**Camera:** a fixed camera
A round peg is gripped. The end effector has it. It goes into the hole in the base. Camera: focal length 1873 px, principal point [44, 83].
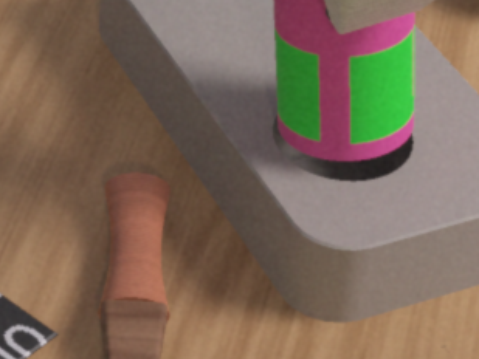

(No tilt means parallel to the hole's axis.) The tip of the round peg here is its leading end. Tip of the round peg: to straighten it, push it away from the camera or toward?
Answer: Away
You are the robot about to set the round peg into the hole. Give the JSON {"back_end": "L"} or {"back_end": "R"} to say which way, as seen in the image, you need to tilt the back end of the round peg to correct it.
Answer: {"back_end": "R"}
